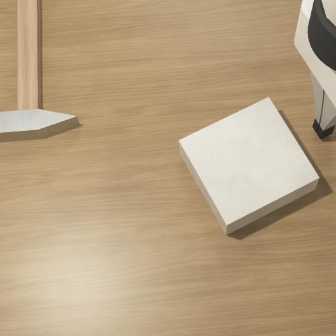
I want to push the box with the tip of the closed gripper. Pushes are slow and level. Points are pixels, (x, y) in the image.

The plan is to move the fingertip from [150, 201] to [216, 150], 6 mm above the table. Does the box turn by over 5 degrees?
Yes
